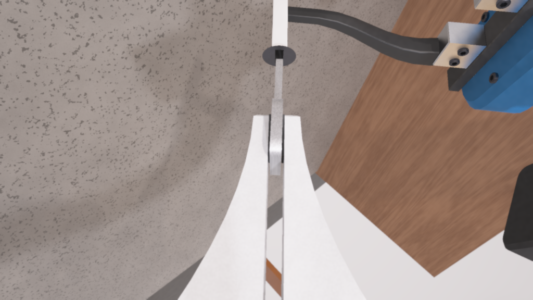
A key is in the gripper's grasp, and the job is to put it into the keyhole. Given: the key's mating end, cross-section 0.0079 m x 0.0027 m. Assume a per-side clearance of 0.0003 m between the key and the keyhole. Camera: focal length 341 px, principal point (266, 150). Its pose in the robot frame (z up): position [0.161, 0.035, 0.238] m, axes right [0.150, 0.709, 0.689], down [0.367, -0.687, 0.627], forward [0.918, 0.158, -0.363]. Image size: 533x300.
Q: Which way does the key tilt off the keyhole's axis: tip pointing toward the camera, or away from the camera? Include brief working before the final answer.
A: If it were straight, the key would be seen about 54° from end-on
It's seen about 47° from end-on
Its tail end leans 54 - 47 = 7° toward the camera, so its tip points away from the camera
Final answer: Away
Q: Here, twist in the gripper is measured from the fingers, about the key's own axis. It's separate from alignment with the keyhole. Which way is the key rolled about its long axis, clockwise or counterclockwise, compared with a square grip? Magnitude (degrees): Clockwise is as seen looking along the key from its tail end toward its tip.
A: 0°
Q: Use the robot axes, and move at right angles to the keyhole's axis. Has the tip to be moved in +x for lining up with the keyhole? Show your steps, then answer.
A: Move right ≈ -0.2 mm, along [0.13, 0.69, 0.71]
Move away from the camera ≈ 1.3 mm, along [0.99, -0.09, -0.09]
x: -0.2 × 0.13 + 1.3 × 0.99 = 1.3 mm
Final answer: Yes
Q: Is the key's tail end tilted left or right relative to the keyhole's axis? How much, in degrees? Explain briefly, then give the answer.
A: Tip at (279, 60)
30 mm back along its center line: (276, 123)
If it were straight, that would be at (278, 128)
The difference has a component of 1.2 px left
At about 2.73 px/mm, that's 1.2 / 2.73 = 0.4 mm
Its tail end leans asin(0.4 / 30) = 1° that way, so its tip points right
Final answer: 1° left
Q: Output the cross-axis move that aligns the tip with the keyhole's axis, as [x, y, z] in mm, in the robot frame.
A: [1.3, -0.3, -0.3]
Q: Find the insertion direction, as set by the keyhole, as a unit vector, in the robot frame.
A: [0.00, 0.72, -0.69]
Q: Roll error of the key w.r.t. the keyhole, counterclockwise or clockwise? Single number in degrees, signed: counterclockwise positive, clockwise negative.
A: 0
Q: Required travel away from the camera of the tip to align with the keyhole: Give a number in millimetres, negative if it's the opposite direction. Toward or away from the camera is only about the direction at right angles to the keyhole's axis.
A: 1.3
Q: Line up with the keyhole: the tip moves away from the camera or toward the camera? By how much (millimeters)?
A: 1.3 mm away
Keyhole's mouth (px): (279, 56)
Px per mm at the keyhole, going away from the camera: 1.5
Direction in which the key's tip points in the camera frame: [0.05, -0.88, 0.48]
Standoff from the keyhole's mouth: 3.1 mm
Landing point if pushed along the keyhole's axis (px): (279, 54)
